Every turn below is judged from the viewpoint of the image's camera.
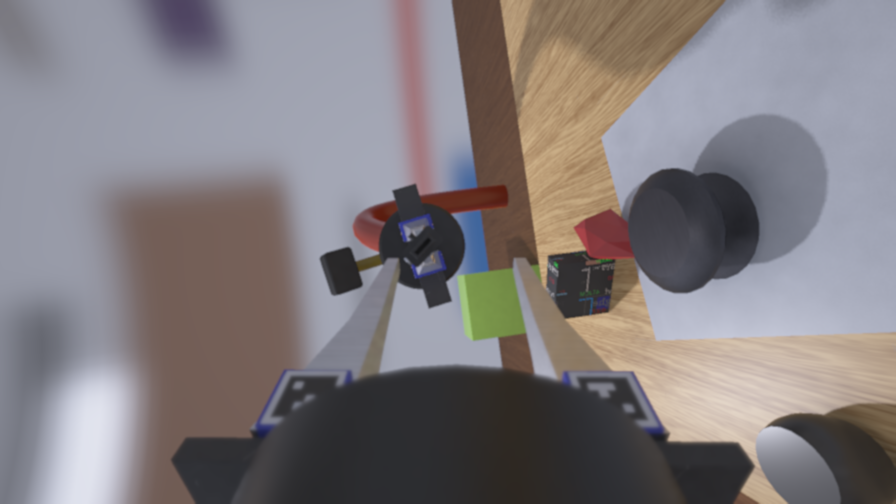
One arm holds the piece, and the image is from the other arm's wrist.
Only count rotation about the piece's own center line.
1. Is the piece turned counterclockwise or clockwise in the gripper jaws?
counterclockwise
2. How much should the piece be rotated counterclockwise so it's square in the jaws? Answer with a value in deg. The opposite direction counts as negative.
-30
